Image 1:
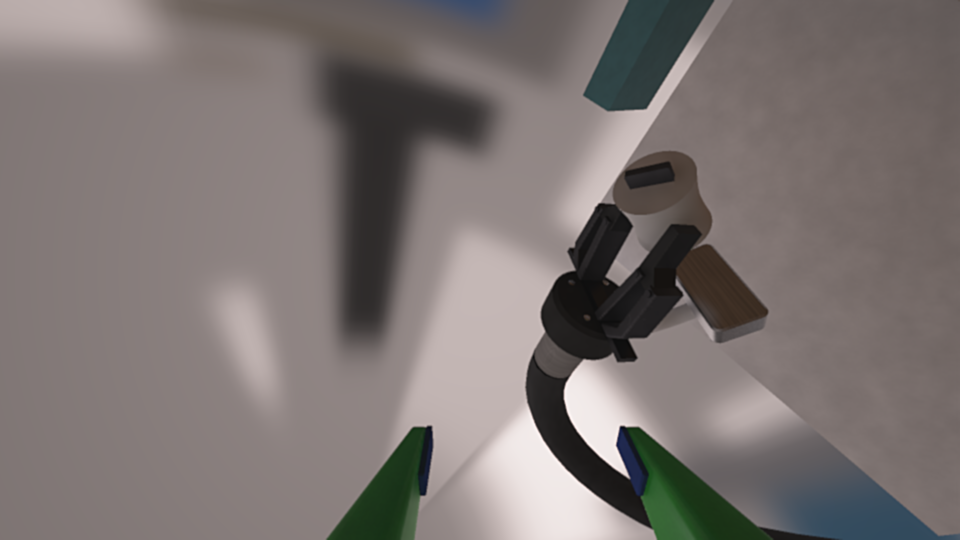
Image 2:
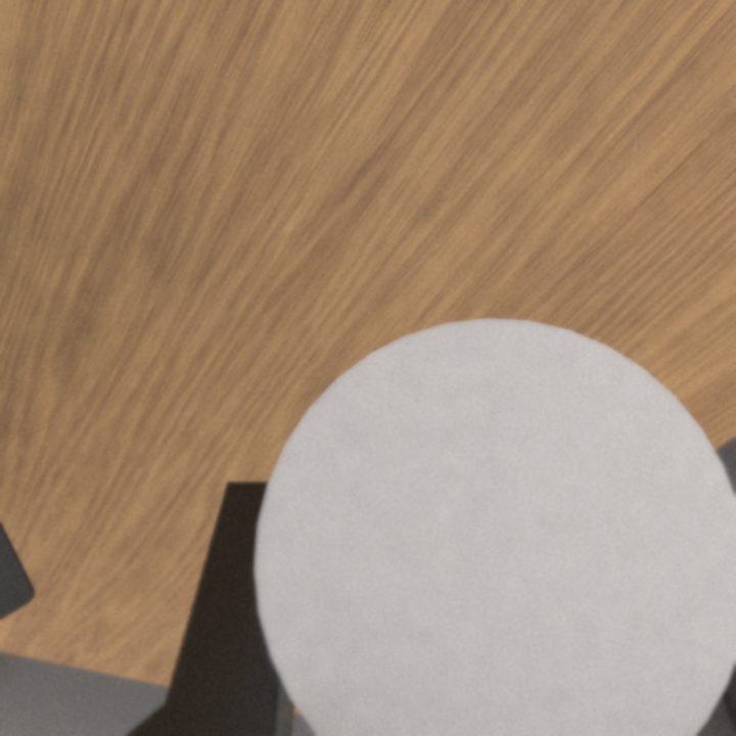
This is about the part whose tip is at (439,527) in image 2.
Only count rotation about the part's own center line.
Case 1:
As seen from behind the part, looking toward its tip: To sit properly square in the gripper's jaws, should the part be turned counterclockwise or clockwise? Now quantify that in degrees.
Clockwise, 32 degrees
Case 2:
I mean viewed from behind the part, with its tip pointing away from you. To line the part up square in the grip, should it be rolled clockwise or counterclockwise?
Clockwise
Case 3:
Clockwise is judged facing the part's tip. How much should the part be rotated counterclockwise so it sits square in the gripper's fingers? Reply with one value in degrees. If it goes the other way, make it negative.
32
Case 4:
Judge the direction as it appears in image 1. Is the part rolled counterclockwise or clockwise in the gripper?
Clockwise
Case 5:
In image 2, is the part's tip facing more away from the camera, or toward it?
Away
